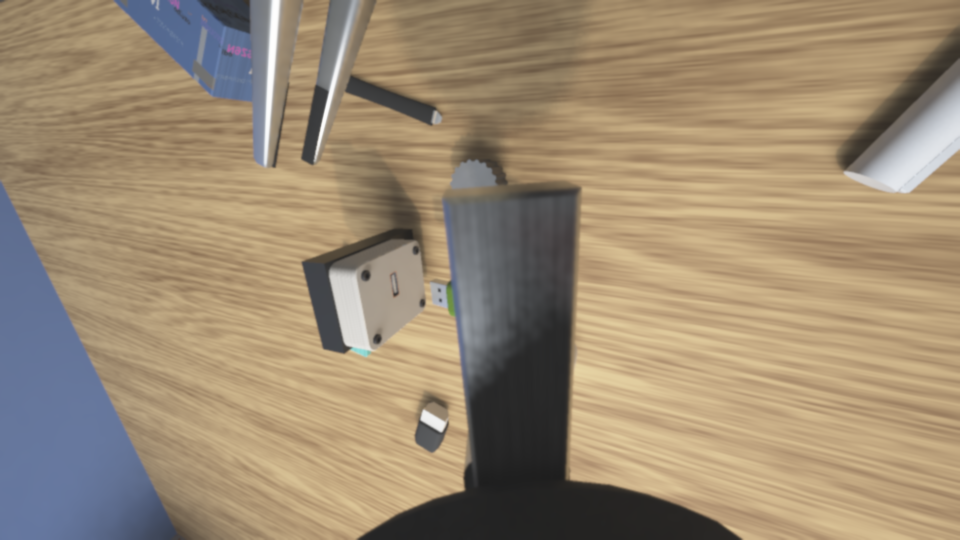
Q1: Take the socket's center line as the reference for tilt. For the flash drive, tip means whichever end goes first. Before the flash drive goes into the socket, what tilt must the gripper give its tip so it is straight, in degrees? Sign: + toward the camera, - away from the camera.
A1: +11°
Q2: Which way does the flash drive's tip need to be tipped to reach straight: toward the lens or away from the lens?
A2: Toward the lens, by 11°.
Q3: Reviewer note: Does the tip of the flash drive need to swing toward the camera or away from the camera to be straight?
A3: The tip needs to swing 11° toward the camera.
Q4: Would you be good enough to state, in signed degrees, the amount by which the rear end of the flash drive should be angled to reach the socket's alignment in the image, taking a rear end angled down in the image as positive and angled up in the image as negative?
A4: -7°
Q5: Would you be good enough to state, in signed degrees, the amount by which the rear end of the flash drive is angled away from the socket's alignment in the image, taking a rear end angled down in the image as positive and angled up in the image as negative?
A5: +7°
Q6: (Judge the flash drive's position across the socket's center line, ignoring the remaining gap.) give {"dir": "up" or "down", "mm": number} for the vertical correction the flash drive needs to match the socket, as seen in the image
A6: {"dir": "up", "mm": 1}
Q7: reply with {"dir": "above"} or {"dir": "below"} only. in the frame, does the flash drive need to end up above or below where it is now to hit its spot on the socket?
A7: {"dir": "above"}
